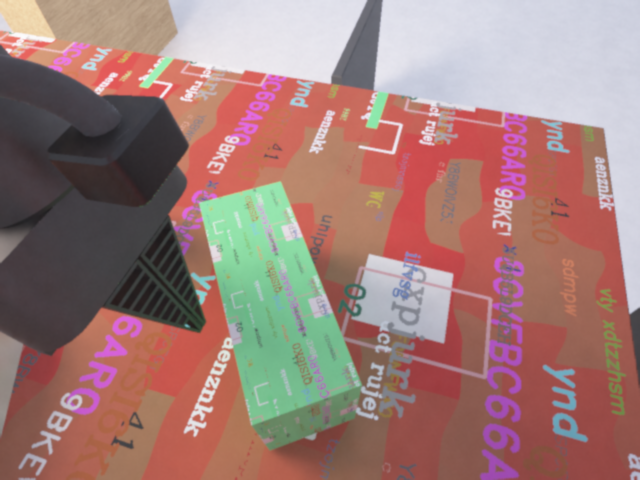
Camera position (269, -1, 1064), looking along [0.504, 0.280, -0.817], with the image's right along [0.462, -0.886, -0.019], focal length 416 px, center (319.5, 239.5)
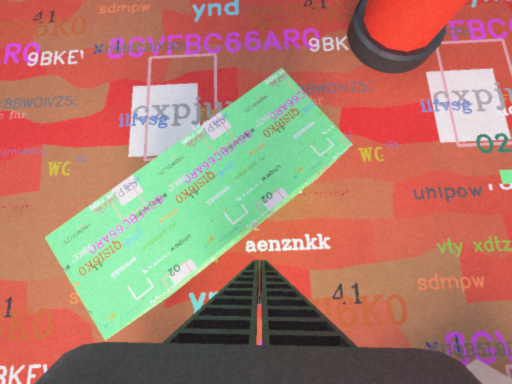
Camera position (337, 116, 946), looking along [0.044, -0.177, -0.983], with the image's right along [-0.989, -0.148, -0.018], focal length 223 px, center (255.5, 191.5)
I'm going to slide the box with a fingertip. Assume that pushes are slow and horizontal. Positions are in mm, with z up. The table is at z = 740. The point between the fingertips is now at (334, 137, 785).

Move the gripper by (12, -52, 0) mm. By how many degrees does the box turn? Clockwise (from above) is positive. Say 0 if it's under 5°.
-15
